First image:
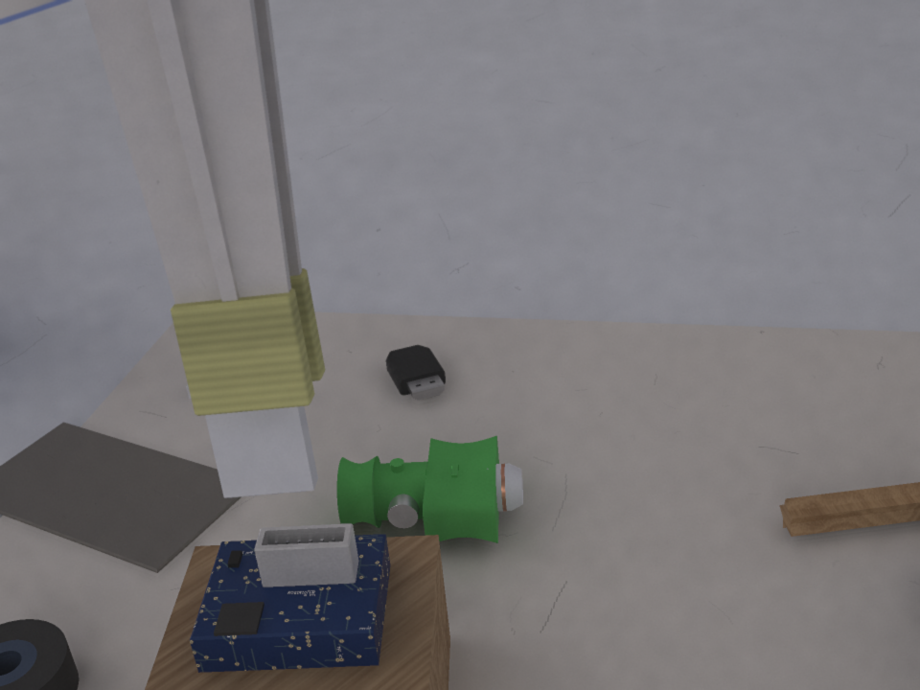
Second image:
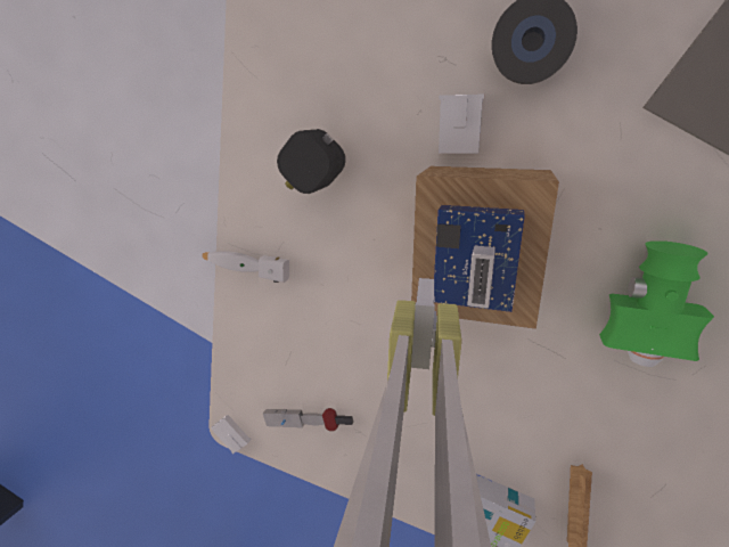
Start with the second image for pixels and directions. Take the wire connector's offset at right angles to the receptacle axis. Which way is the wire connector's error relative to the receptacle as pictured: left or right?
Left

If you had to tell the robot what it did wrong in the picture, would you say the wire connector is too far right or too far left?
I'd say it's too far left.

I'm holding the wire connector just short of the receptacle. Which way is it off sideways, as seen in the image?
Left.

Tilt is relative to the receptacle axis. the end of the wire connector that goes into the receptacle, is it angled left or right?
left

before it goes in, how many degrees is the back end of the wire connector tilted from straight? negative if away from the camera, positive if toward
+5°

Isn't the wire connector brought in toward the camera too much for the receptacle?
No
